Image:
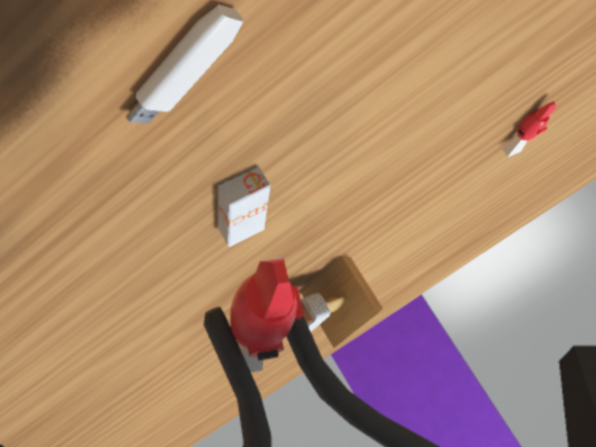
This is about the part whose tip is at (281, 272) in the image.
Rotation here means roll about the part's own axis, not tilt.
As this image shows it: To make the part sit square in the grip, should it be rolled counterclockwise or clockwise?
Counterclockwise
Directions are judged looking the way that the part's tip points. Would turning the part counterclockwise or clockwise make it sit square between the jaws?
Clockwise
